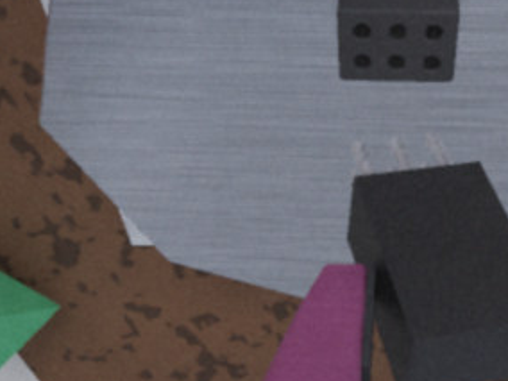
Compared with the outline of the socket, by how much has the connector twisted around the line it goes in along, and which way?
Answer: Clockwise, 6°.
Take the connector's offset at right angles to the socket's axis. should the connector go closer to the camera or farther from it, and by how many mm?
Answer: closer to the camera, 4.3 mm
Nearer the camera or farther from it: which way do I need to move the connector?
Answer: Nearer the camera.
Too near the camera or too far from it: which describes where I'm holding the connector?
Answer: Too far from it.
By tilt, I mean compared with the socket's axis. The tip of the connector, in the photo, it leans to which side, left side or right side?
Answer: left
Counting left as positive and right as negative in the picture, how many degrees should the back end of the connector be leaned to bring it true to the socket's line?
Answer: 18°
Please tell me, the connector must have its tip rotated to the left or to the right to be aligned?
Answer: To the right.
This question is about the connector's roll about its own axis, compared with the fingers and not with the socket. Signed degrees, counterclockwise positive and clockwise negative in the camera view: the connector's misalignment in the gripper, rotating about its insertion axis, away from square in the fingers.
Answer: -6°
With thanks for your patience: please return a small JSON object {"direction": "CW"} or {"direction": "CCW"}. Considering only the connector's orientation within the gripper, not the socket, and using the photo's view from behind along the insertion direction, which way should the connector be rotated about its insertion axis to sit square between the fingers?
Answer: {"direction": "CCW"}
